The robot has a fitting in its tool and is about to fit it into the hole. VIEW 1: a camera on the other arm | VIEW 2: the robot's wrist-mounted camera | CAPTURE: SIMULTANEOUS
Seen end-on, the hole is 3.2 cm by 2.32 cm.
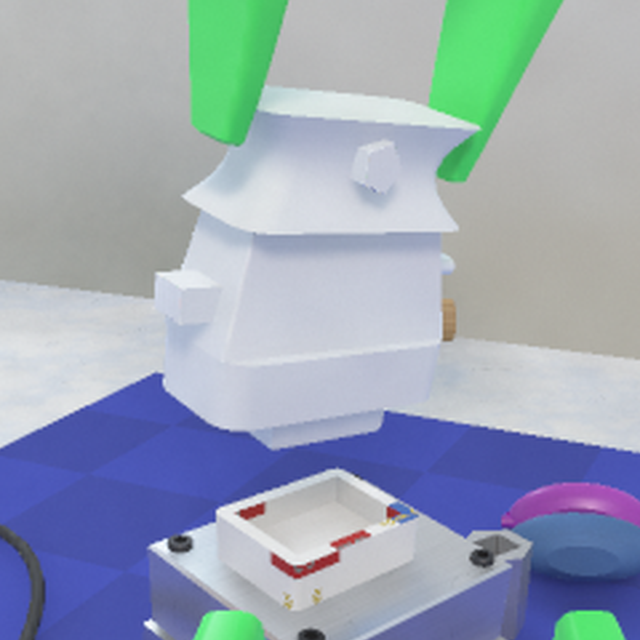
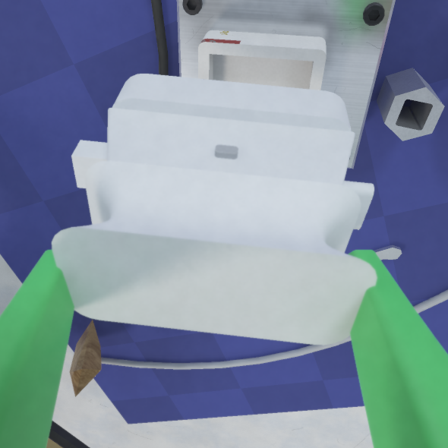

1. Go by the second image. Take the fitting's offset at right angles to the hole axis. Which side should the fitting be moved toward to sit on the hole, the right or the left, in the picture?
right
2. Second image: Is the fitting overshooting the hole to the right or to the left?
left
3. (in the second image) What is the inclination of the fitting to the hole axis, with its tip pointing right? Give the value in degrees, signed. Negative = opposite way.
-5.4
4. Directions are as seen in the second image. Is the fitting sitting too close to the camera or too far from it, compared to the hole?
Too close
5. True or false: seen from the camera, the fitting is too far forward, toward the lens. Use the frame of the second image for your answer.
True
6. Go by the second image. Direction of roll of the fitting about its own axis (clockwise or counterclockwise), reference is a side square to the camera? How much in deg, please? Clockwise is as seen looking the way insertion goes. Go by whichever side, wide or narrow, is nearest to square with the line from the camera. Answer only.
counterclockwise, 1.6°
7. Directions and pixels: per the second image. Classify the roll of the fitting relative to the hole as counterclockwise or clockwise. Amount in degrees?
clockwise, 3.1°
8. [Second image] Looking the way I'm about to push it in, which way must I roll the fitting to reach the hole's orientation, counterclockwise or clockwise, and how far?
Counterclockwise, 3.1°.
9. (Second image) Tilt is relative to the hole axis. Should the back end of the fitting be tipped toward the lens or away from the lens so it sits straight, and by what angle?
Toward the lens, 2.1°
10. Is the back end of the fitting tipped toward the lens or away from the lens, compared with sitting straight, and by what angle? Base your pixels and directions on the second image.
Away from the lens, 2.1°
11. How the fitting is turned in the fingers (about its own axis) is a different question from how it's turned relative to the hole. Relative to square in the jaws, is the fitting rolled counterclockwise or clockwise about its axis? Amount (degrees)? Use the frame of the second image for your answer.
clockwise, 3.1°
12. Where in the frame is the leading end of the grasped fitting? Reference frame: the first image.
(298, 420)
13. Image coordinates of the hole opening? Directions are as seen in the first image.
(318, 513)
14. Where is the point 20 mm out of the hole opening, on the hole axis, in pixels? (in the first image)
(322, 435)
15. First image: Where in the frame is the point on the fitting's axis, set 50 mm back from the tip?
(333, 183)
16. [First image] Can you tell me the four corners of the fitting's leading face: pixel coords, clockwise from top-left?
(218, 409), (321, 394), (376, 431), (272, 450)
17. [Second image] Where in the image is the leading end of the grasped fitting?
(232, 117)
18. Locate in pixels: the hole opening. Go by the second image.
(257, 94)
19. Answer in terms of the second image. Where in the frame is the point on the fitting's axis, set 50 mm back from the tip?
(216, 239)
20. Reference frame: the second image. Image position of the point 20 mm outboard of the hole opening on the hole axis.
(250, 122)
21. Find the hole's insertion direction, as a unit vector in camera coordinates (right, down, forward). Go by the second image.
[0.18, -0.65, 0.74]
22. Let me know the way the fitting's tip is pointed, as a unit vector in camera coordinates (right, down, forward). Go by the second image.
[0.10, -0.70, 0.71]
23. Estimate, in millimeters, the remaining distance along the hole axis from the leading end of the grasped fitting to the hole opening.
24 mm
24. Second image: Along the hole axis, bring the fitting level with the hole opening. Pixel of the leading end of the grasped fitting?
(243, 84)
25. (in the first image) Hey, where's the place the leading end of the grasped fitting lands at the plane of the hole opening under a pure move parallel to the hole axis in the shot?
(295, 514)
